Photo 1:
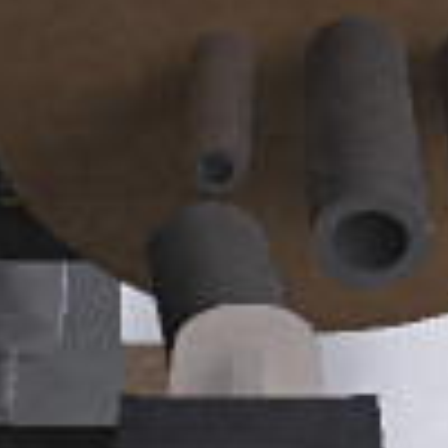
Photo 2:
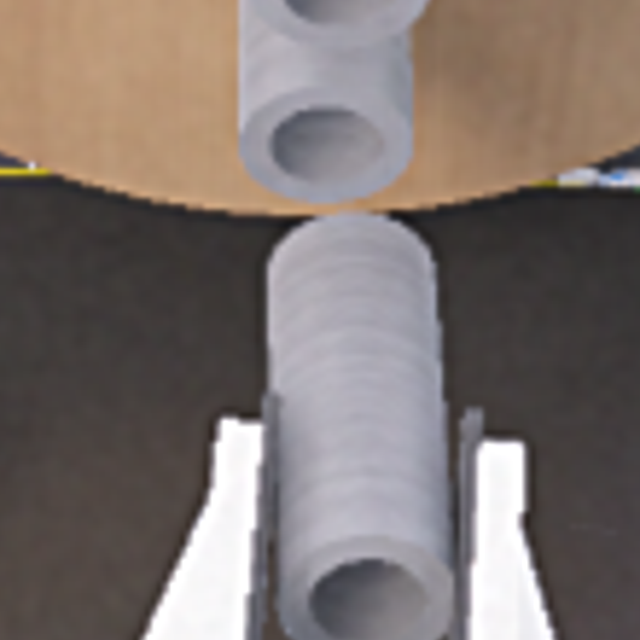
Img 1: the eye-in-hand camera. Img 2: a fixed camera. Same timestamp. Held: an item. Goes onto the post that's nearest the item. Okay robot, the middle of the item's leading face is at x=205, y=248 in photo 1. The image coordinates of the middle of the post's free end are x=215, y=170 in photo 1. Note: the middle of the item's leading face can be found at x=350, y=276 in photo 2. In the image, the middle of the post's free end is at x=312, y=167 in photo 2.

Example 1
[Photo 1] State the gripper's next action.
Tilt the item's back end 11 degrees to the left, pivoting on its leading end. Shift the item 1 mm to the right and 4 mm nearer to the camera. Then slide it straight on.
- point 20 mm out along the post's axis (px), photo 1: x=210, y=265
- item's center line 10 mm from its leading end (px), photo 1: x=217, y=298
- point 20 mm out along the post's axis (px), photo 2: x=313, y=332
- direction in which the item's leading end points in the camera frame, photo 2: [0.00, -0.71, 0.70]
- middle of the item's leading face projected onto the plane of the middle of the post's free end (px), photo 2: x=349, y=175
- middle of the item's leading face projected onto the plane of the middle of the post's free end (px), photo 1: x=208, y=190
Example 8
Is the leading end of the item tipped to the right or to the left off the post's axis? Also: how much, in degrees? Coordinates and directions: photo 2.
left, 1 degree
